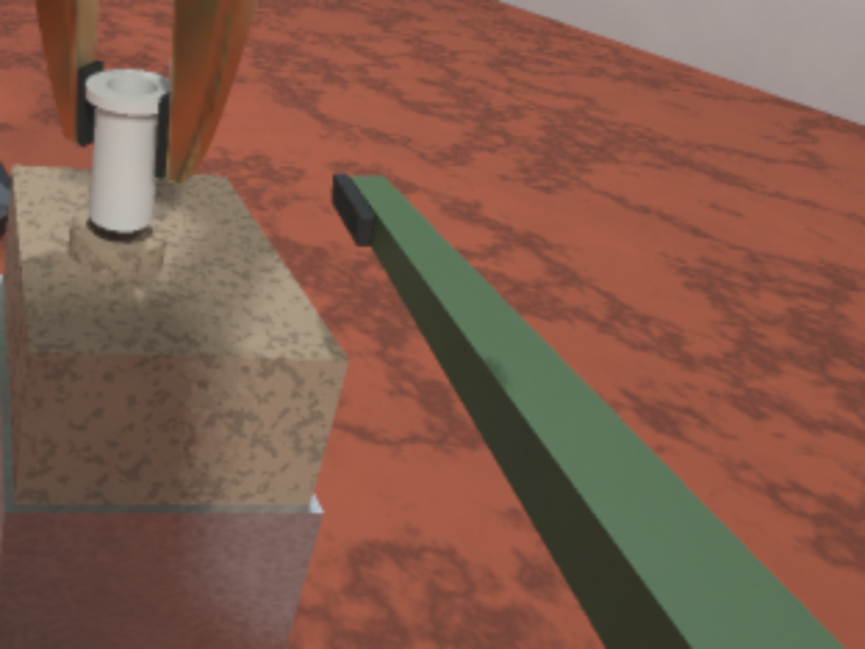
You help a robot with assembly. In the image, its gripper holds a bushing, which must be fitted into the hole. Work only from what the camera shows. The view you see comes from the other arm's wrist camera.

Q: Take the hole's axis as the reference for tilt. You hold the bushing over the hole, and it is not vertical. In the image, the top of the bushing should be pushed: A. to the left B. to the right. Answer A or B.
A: B

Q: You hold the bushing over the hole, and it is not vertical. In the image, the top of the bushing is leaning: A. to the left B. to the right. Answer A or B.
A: A

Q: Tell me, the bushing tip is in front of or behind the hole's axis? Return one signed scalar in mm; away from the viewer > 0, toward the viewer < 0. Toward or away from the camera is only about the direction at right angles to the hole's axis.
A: +0.3

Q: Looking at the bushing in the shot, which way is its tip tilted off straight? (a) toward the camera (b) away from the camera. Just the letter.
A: b

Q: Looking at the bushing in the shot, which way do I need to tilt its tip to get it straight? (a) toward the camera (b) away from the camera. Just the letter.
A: a

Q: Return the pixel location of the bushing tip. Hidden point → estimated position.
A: [120, 214]

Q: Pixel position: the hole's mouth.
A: [119, 227]

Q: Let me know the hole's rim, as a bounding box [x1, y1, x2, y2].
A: [86, 211, 152, 243]

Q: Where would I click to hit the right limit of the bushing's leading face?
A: [151, 218]

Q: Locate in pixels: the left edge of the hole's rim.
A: [86, 222]

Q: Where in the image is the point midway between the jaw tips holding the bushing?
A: [127, 157]

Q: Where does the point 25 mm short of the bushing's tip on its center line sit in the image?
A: [131, 87]

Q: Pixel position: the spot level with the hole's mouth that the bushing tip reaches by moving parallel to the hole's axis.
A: [118, 226]

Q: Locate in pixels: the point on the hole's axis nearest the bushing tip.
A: [120, 215]
